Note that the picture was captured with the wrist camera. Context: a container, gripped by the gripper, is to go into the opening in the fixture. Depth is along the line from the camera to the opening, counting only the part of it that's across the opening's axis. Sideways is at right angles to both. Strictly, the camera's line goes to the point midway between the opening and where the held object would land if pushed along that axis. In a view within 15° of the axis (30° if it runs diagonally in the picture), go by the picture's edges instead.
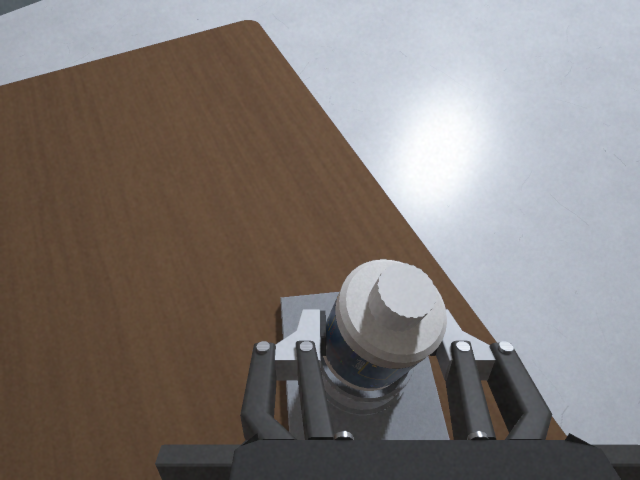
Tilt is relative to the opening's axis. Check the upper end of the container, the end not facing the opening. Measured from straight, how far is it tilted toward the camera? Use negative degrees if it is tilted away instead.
-6°

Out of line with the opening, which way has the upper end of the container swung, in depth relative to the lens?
Away from the lens

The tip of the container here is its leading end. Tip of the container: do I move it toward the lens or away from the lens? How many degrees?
Away from the lens, 6°

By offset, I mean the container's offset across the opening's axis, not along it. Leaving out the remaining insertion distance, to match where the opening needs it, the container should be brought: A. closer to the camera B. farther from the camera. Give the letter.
B

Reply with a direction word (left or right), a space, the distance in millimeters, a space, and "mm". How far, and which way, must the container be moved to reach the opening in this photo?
right 1.4 mm

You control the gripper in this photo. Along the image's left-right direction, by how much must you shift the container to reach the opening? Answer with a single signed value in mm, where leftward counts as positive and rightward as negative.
-1.4 mm

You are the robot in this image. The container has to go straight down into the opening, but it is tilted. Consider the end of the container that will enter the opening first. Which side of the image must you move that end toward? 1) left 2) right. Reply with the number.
2

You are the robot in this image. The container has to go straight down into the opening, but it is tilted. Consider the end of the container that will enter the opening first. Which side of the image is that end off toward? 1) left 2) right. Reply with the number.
1
